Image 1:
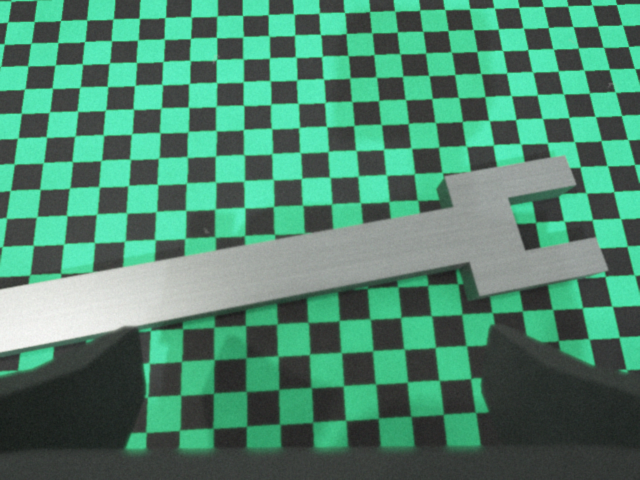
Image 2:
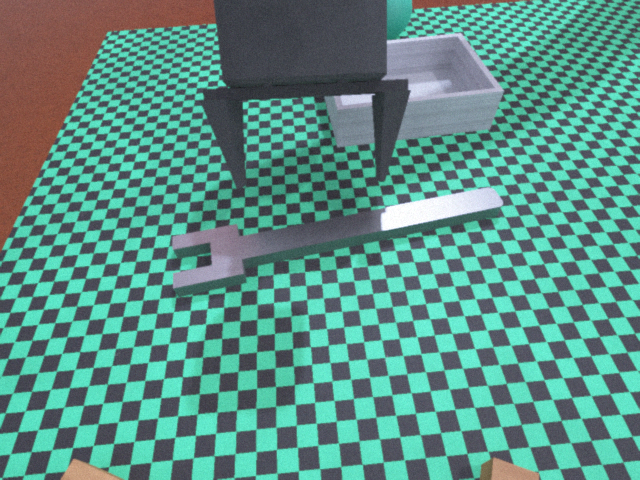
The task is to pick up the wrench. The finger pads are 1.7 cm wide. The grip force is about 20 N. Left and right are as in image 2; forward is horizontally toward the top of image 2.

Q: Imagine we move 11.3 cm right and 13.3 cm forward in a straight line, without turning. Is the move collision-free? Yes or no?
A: No
